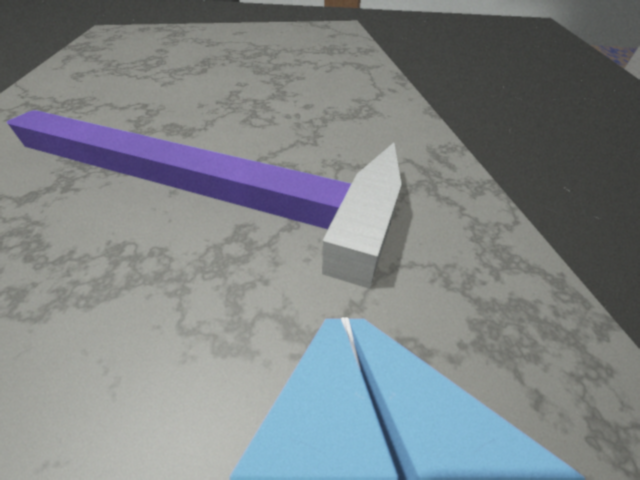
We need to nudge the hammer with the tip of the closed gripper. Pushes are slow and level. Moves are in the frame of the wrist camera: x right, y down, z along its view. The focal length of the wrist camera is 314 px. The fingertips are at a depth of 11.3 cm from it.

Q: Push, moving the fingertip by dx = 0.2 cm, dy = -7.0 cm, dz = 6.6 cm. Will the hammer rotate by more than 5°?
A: Yes.
